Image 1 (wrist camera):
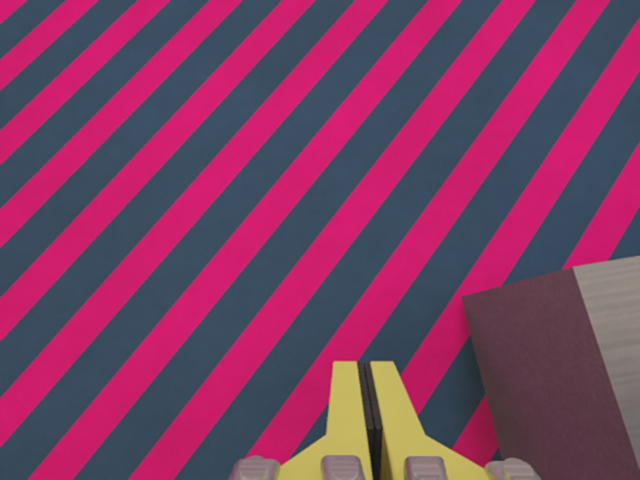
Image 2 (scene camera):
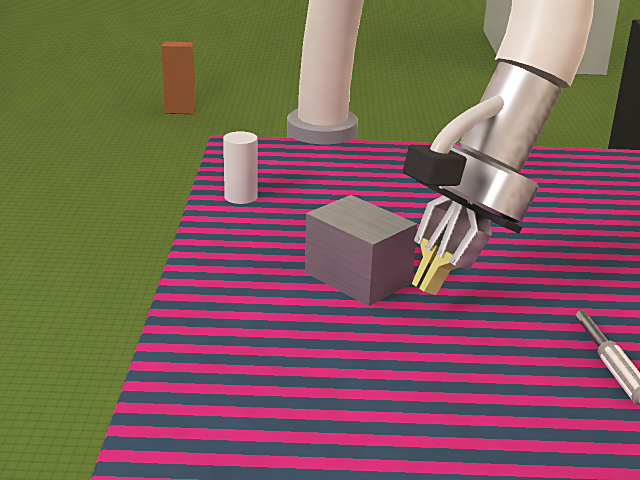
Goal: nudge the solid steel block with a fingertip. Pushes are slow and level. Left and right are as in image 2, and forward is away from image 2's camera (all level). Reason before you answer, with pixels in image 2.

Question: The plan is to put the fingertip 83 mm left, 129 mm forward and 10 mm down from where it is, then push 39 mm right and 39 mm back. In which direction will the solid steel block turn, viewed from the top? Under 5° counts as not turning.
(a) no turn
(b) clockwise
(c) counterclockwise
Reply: Center of mass: [359, 248]
Path: [324, 227] to [366, 247]
Looking along the push, its line passes 24 mm left of the center of mass.
Pushing on the left turns it clockwise.
Answer: b
